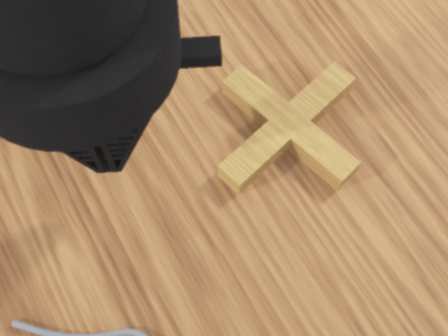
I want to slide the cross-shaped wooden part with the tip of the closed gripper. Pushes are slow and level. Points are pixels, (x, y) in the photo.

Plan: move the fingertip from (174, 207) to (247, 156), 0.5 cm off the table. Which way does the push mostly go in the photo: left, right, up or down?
right

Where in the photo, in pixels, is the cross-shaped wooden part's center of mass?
(288, 125)

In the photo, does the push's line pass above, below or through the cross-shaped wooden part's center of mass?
Through it

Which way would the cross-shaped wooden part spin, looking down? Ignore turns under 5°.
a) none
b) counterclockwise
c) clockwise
a
